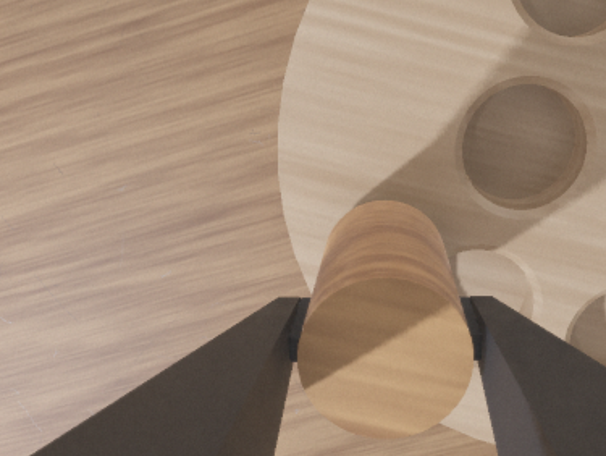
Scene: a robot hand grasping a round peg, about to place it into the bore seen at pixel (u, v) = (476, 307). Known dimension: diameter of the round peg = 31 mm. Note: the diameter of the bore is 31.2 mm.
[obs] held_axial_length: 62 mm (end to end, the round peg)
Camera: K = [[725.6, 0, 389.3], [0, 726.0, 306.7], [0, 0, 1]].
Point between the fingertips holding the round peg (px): (385, 308)
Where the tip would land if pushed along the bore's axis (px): (385, 254)
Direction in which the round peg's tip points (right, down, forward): [-0.01, -0.35, 0.94]
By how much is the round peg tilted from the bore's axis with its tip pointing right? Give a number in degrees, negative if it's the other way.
-1
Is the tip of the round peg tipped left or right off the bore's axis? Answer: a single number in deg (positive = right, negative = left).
-1
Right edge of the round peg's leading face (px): (445, 251)
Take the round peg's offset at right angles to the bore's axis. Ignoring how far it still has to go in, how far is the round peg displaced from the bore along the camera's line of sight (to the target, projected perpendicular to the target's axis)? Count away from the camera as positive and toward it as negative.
-18.1 mm
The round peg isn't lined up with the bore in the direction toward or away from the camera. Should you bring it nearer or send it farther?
Farther
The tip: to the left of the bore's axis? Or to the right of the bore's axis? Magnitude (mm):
Left, 22.2 mm
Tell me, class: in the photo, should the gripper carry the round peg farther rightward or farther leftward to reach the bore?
It should carry it farther rightward.
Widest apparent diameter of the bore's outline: 117 px
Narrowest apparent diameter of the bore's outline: 108 px
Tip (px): (384, 260)
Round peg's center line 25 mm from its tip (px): (385, 292)
